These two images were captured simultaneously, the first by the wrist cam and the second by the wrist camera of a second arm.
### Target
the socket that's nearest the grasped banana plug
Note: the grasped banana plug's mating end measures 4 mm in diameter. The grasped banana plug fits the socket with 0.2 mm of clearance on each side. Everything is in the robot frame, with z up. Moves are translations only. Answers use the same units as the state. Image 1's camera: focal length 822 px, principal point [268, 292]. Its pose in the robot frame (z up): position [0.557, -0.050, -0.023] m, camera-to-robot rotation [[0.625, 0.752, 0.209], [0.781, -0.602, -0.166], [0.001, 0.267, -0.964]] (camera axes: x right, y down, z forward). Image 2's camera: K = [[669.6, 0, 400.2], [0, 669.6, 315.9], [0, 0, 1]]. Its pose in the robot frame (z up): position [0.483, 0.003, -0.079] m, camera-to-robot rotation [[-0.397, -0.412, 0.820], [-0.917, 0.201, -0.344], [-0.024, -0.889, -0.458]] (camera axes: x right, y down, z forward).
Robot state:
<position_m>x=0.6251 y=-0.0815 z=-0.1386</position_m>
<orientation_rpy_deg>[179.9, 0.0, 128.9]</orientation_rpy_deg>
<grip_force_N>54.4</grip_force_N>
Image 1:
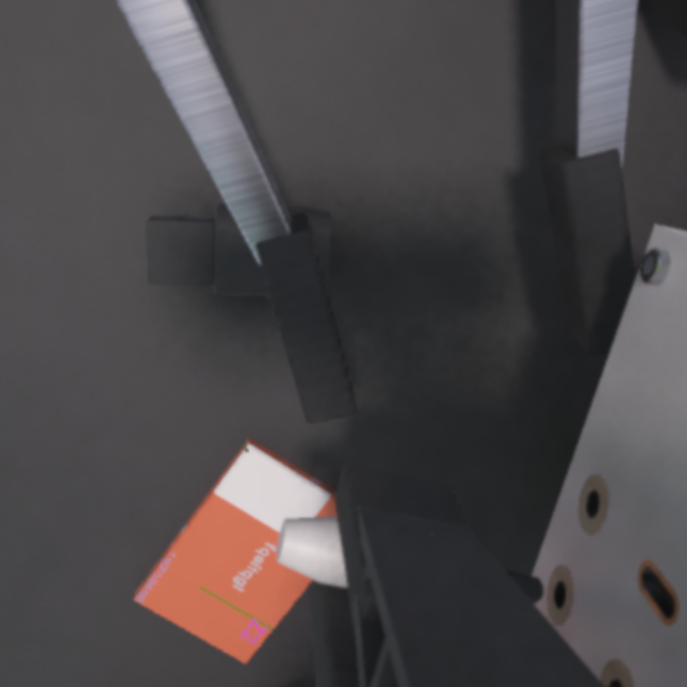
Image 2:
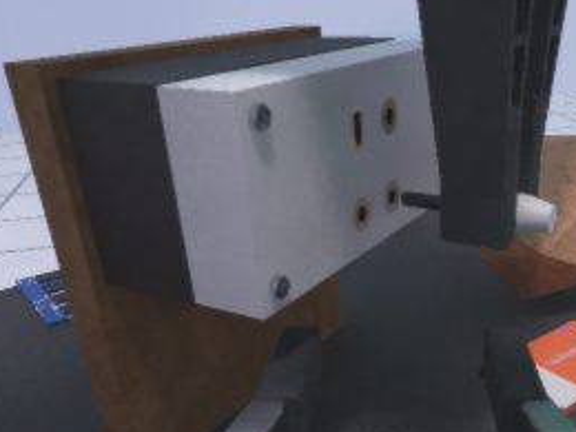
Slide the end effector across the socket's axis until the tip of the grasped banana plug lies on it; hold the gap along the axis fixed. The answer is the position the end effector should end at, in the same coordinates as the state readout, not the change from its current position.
x=0.6251 y=-0.0815 z=-0.1386
